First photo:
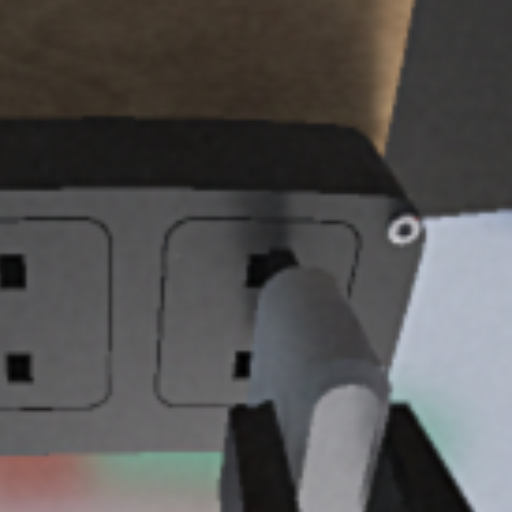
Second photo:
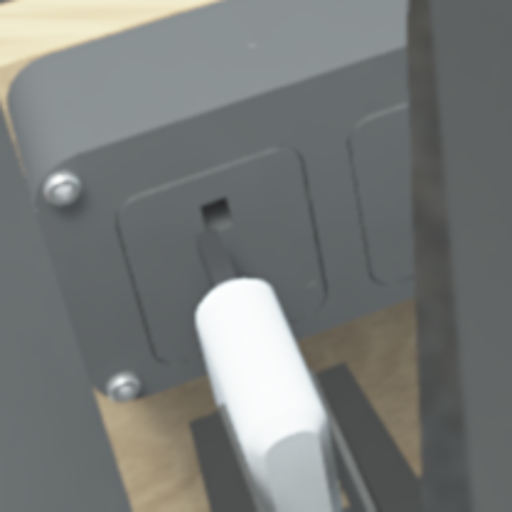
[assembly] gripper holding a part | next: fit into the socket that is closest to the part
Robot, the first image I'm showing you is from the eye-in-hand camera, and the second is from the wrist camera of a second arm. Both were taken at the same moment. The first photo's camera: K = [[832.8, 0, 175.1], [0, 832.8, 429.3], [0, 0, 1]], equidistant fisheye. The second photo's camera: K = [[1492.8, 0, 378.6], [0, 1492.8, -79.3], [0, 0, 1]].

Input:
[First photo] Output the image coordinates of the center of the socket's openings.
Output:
(253, 320)
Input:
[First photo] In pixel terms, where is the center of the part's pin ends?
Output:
(272, 317)
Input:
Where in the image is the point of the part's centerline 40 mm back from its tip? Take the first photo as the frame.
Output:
(321, 455)
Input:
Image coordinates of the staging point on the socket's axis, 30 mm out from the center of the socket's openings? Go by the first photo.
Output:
(282, 433)
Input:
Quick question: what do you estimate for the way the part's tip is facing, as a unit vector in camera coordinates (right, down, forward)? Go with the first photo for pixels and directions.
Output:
[-0.09, -0.61, 0.79]
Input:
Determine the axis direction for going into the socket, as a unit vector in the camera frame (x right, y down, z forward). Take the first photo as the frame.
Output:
[-0.09, -0.70, 0.71]
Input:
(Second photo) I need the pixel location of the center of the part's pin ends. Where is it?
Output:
(216, 278)
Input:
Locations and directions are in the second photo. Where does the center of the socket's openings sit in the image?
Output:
(226, 259)
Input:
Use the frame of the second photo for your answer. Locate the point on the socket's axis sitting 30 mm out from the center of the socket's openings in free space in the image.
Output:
(275, 375)
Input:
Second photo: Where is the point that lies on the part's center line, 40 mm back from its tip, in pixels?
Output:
(287, 458)
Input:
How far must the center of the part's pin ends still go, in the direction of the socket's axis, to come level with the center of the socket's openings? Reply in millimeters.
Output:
1.8 mm
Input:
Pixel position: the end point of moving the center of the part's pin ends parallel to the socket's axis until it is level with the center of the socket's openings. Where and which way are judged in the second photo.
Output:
(213, 272)
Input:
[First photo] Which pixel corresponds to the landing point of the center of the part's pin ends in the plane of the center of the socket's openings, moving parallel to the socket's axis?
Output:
(270, 311)
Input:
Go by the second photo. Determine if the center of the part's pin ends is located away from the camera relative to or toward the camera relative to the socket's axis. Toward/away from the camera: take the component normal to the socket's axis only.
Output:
away
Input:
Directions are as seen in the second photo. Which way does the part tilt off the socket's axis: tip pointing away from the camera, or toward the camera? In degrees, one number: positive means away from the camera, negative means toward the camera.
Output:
-7
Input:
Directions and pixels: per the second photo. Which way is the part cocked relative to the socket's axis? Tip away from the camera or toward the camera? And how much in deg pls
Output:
toward, 7°
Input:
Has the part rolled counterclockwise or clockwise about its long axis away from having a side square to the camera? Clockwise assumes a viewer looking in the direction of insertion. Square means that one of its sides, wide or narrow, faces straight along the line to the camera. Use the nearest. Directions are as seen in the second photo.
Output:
clockwise
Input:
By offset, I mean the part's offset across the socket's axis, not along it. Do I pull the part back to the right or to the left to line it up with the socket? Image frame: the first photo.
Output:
left
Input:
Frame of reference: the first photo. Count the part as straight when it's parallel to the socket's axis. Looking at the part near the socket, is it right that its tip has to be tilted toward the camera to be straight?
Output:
Yes
